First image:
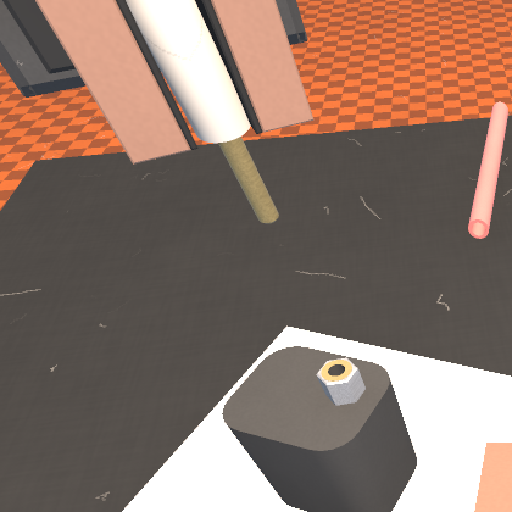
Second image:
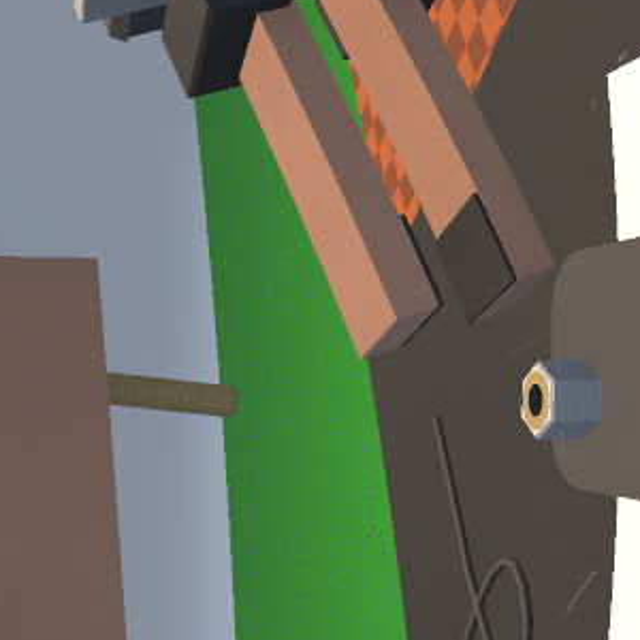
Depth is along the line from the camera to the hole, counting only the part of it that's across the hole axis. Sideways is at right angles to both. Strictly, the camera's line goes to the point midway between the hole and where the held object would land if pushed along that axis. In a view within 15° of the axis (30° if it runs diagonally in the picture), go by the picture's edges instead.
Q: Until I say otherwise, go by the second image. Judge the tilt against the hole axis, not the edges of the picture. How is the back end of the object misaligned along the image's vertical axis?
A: Tilted up

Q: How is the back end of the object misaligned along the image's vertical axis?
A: Tilted up

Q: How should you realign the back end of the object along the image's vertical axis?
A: Tilt it down
